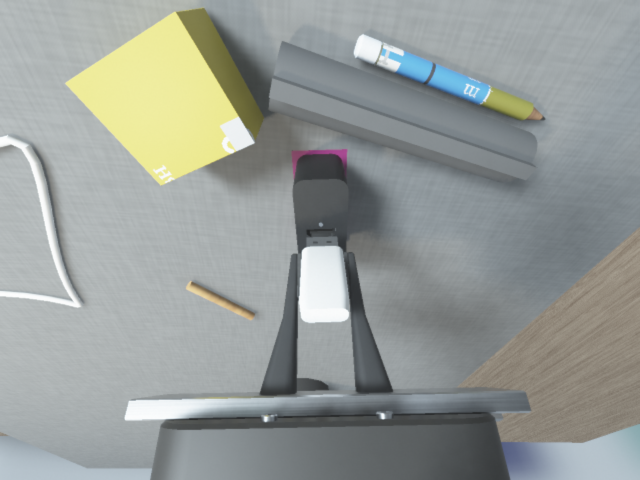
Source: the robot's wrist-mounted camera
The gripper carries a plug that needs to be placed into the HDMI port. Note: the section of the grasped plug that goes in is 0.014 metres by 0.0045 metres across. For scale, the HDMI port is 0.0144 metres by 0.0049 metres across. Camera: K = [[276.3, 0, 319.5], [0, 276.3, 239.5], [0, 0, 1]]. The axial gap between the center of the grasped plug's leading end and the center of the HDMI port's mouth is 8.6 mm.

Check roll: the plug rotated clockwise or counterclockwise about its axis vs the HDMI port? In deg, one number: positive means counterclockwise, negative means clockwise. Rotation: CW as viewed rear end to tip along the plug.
0
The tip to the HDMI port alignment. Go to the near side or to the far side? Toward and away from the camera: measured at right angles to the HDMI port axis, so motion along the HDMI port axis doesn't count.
Far side
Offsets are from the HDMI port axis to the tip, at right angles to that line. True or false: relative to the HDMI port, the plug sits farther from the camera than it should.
False
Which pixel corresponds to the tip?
[322, 240]
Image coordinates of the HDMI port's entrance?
[321, 233]
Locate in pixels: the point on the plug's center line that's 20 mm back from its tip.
[323, 269]
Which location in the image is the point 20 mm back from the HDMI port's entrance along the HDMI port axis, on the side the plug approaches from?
[321, 259]
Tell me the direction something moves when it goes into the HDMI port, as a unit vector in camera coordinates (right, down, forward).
[-0.01, -0.59, 0.81]
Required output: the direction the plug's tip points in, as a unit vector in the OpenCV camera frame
[-0.02, -0.59, 0.80]
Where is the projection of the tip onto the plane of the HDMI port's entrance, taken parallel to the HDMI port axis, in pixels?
[321, 230]
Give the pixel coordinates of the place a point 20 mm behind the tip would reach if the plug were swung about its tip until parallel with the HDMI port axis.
[322, 269]
